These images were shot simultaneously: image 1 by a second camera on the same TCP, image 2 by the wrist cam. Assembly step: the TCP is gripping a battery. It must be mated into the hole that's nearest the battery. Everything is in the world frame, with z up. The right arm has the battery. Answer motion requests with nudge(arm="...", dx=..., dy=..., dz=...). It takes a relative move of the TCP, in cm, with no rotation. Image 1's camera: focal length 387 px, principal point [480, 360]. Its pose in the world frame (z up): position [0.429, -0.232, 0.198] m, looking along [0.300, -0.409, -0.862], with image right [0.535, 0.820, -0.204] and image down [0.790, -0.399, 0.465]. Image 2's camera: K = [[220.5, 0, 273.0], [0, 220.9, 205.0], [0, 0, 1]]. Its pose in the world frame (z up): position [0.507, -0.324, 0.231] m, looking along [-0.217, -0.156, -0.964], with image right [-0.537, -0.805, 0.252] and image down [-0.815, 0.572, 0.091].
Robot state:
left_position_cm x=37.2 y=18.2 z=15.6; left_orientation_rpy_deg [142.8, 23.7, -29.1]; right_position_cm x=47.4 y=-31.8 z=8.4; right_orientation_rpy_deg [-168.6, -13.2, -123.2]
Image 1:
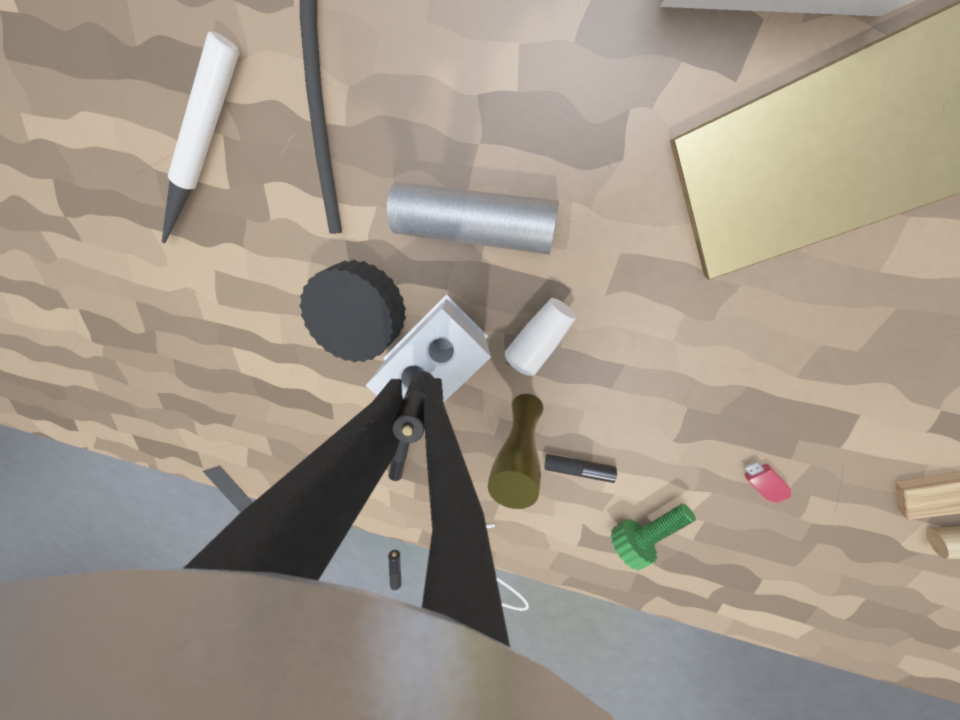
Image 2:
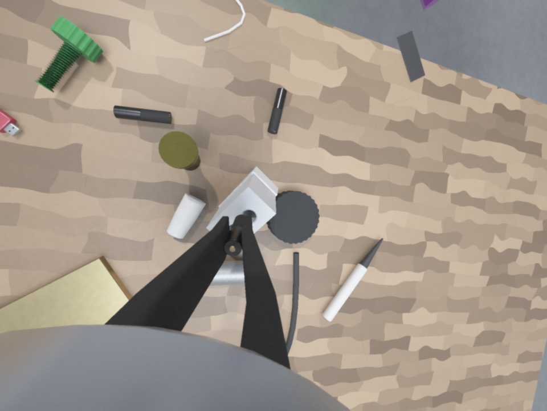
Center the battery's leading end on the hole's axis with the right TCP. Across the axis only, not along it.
nudge(arm="right", dx=-0.3, dy=-0.4, dz=0.1)

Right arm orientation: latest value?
[-168.6, -13.2, -123.2]
